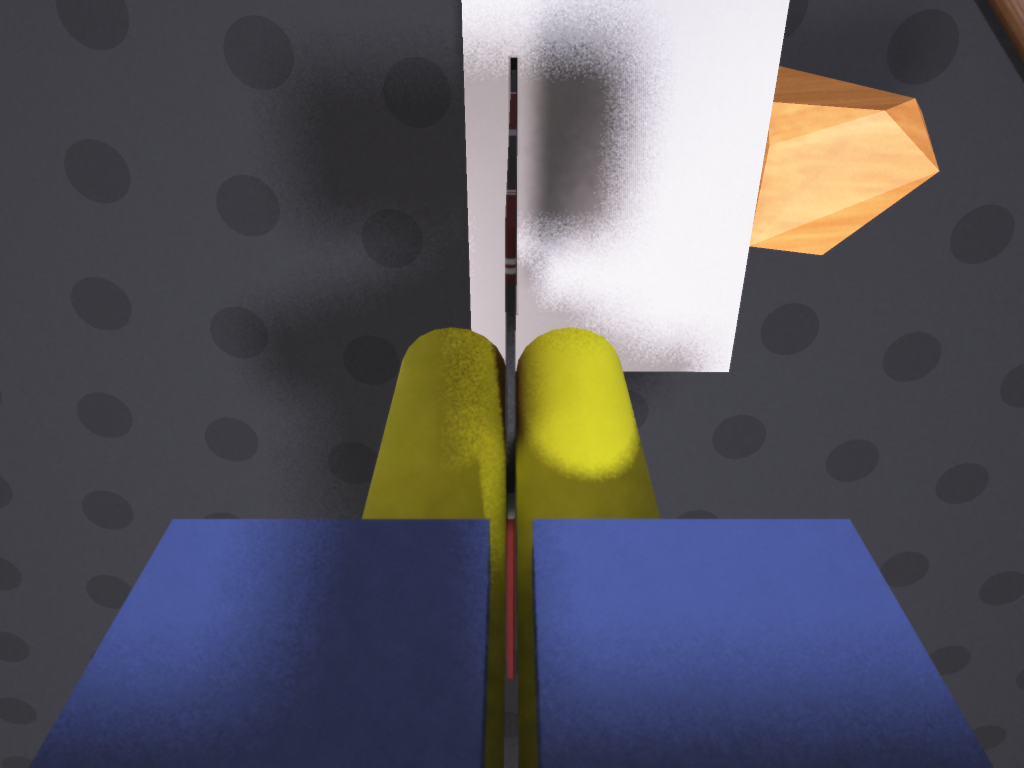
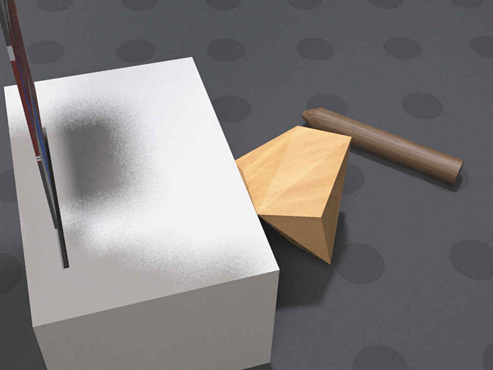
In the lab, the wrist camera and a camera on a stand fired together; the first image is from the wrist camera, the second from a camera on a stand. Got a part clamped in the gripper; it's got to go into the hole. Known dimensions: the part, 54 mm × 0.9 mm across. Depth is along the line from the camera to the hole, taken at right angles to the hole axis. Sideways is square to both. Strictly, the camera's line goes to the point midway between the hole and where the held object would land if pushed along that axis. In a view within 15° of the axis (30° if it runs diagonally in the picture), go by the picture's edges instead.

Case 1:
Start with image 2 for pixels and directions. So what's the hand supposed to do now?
It's lined up and straight, so push it straight in.
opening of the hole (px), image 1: (513, 196)
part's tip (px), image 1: (513, 217)
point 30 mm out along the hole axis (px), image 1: (513, 245)
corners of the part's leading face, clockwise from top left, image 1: (511, 78), (516, 78), (515, 335), (511, 335)
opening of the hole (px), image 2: (53, 190)
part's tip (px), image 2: (44, 153)
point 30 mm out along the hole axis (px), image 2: (33, 107)
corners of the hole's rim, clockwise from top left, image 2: (41, 128), (45, 128), (68, 263), (63, 264)
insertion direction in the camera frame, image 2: [-0.03, 0.68, 0.73]
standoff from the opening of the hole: 14 mm
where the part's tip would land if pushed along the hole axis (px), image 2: (53, 190)
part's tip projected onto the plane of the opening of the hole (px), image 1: (513, 196)
